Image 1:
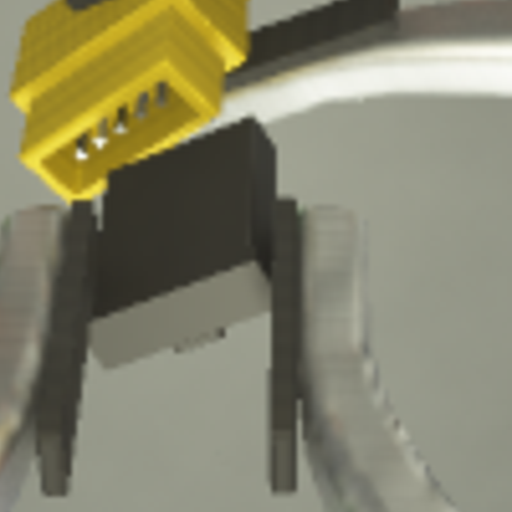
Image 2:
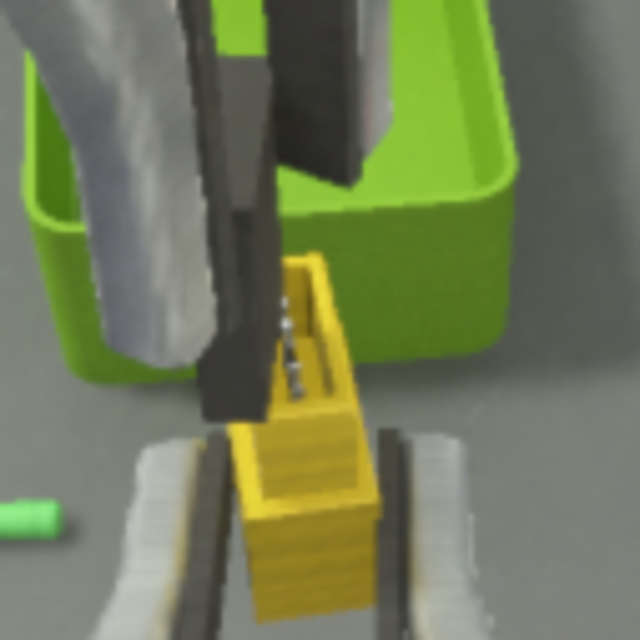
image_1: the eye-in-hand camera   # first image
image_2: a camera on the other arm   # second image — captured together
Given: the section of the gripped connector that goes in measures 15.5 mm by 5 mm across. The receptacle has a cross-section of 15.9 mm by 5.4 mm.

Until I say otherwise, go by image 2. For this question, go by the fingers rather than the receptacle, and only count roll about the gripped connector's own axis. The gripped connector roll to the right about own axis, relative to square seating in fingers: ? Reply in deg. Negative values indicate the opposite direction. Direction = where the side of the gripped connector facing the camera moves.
+26
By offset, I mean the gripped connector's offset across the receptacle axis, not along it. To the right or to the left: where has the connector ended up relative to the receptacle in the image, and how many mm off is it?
To the left, 3.6 mm
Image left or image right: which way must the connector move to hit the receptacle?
Image right
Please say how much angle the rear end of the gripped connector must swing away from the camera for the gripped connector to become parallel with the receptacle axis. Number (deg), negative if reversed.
0
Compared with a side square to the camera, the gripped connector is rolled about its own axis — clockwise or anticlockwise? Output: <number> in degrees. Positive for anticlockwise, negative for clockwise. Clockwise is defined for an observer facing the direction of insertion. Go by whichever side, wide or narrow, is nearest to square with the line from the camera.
-9
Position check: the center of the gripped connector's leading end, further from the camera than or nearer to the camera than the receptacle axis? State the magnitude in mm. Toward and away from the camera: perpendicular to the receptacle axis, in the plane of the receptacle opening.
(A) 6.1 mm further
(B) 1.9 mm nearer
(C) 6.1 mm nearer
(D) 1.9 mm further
C
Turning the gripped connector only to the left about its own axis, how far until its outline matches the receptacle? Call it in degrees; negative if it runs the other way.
-12
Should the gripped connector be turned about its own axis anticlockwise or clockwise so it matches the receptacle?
anticlockwise
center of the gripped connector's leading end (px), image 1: [191, 160]
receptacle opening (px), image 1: [118, 138]
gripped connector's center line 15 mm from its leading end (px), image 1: [182, 266]
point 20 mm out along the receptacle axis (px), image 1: [99, 278]
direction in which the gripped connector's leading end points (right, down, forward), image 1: [-0.02, -0.61, 0.79]
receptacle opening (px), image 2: [289, 331]
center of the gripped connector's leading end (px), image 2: [245, 351]
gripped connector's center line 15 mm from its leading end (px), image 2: [231, 200]
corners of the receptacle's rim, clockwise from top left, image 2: [245, 269], [309, 262], [337, 396], [268, 405]
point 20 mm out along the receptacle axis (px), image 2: [276, 132]
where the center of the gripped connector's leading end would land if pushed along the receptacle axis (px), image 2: [248, 387]
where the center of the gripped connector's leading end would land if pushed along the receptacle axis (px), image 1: [193, 135]
